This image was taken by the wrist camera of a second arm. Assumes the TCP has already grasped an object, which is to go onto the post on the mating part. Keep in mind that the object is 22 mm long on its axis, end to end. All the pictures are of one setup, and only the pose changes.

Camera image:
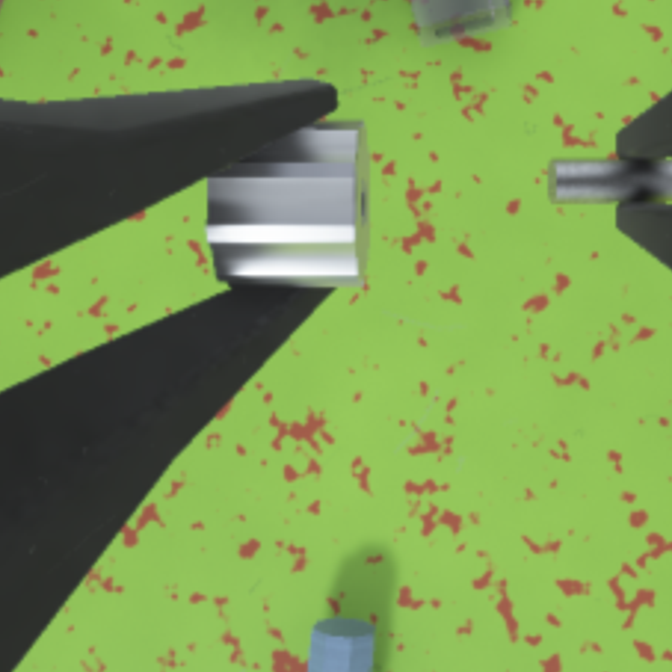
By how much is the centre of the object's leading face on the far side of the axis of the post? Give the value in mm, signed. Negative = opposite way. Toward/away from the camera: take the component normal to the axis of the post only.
2
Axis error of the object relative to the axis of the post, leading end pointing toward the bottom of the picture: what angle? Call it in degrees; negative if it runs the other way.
1
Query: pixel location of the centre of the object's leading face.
[363, 203]

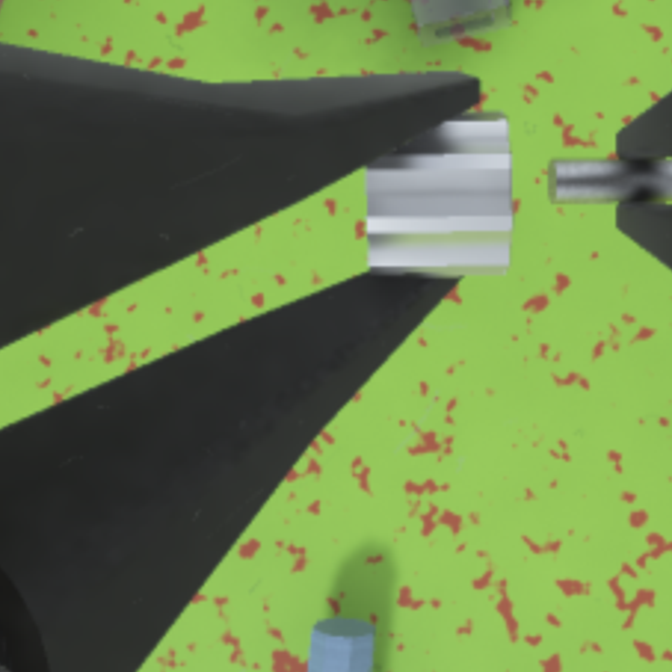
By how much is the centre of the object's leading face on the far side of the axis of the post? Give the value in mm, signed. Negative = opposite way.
1
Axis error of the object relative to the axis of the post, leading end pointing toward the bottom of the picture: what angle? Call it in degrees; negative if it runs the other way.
0
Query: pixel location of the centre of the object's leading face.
[505, 192]

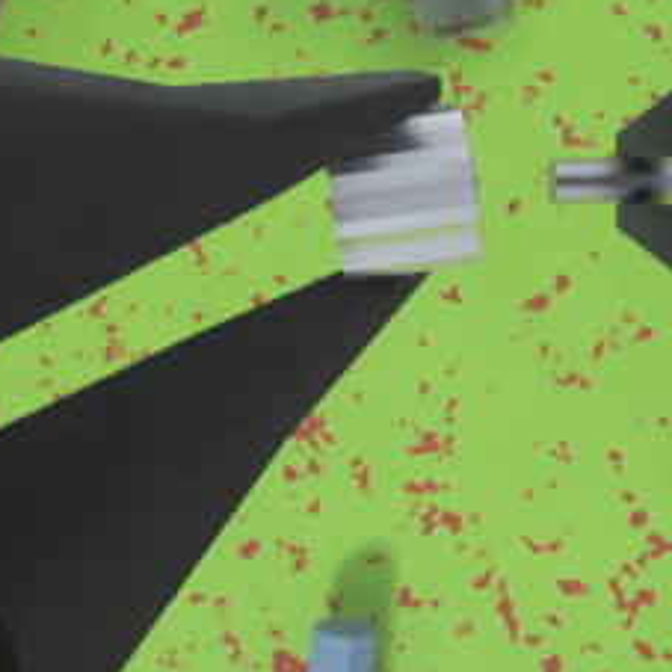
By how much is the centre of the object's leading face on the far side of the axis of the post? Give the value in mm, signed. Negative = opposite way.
2
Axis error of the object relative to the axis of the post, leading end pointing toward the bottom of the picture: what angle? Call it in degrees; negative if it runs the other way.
-7
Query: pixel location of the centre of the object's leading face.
[469, 182]

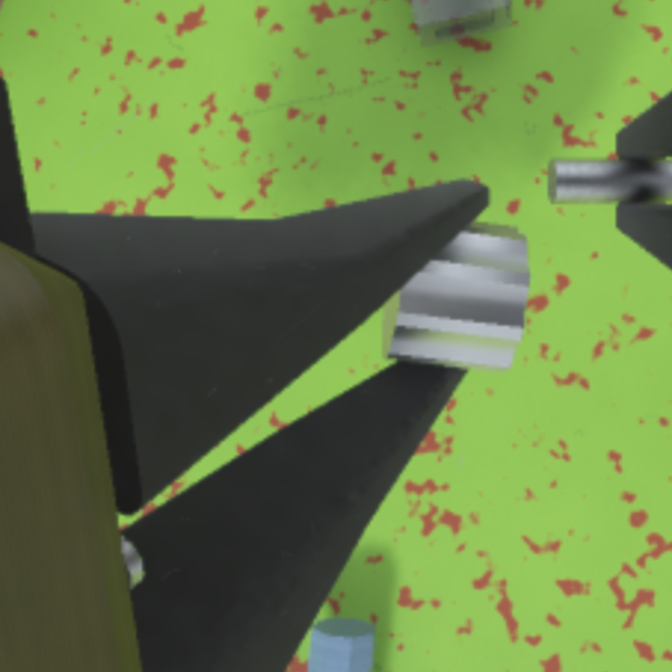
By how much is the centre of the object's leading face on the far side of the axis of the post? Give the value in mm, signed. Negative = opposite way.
21
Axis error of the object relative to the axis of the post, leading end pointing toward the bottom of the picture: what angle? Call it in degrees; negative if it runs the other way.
9
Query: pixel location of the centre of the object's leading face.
[510, 300]

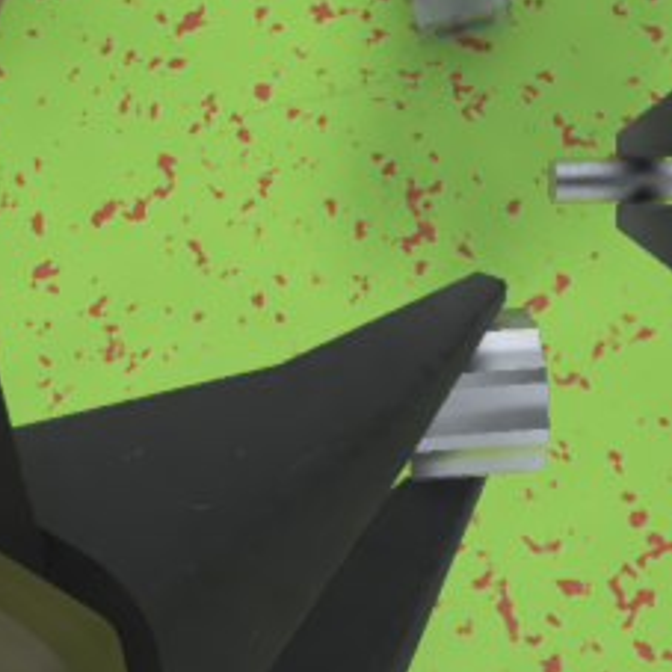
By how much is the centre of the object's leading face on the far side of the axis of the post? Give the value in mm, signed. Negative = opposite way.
9
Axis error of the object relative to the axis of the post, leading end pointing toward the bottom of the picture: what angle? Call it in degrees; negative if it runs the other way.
-2
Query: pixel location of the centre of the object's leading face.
[533, 387]

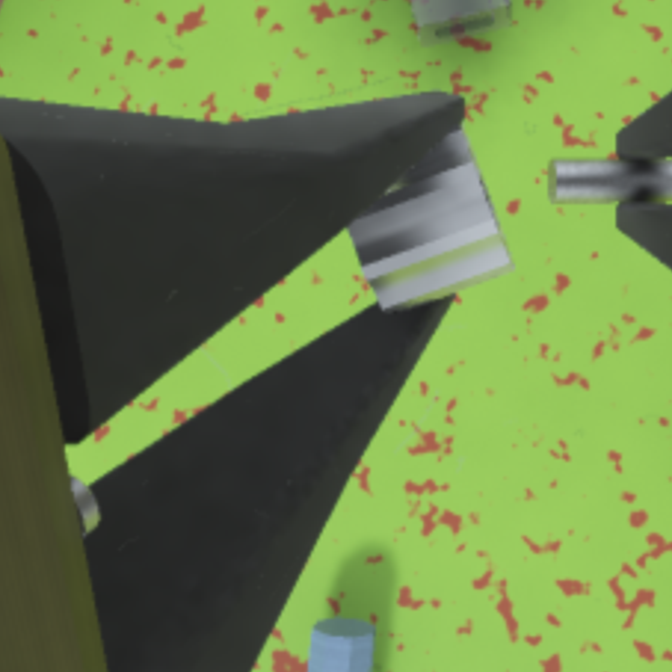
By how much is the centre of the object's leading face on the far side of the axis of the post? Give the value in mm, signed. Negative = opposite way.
3
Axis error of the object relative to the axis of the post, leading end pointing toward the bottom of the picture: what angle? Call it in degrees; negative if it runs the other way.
-19
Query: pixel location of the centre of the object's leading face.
[488, 194]

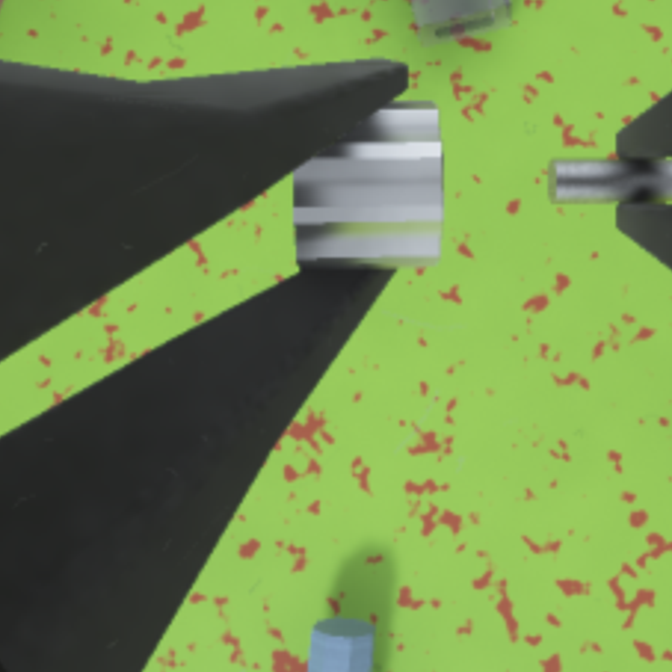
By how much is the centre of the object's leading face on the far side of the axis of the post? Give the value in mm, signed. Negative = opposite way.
0
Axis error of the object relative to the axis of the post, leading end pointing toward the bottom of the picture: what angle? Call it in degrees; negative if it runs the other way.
0
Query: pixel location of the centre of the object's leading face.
[435, 183]
